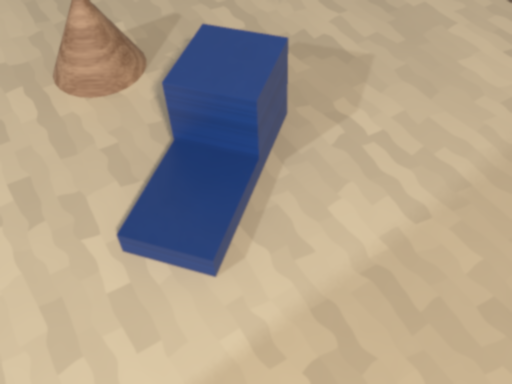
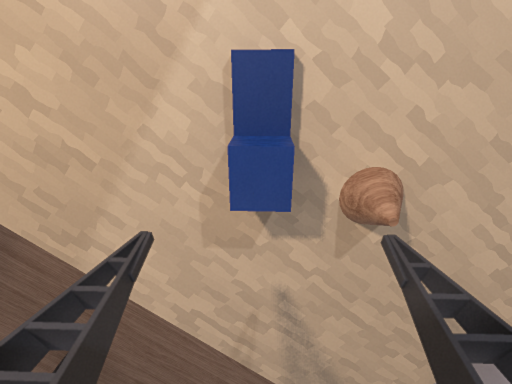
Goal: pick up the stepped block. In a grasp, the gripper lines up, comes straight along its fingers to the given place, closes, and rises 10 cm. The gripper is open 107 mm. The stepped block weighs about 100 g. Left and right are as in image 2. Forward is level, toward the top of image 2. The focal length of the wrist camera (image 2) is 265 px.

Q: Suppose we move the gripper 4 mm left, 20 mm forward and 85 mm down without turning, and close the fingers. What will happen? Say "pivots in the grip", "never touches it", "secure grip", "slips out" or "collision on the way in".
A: secure grip

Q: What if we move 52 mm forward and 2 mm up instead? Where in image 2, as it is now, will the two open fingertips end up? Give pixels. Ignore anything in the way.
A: (131, 124) and (409, 123)

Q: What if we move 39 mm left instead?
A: (74, 233) and (297, 236)

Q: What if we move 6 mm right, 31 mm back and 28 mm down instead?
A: (188, 254) and (363, 257)

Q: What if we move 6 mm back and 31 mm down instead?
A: (175, 215) and (358, 217)

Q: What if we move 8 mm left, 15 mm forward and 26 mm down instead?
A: (153, 185) and (351, 186)

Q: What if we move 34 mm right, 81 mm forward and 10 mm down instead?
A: (219, 42) and (505, 39)

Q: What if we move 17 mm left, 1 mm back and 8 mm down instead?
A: (126, 228) and (339, 231)
